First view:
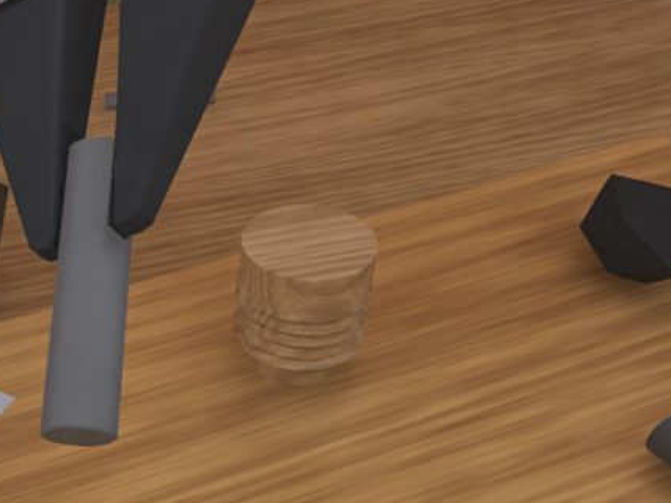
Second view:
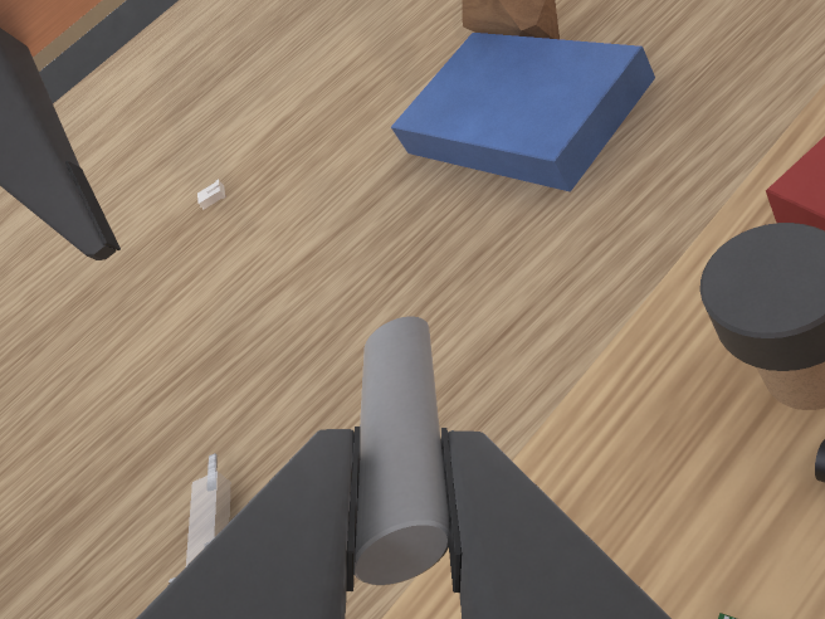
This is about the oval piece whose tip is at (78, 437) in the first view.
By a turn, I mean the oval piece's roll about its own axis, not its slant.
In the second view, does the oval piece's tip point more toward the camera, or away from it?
away
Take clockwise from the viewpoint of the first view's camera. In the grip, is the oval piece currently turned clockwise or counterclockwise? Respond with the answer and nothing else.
clockwise
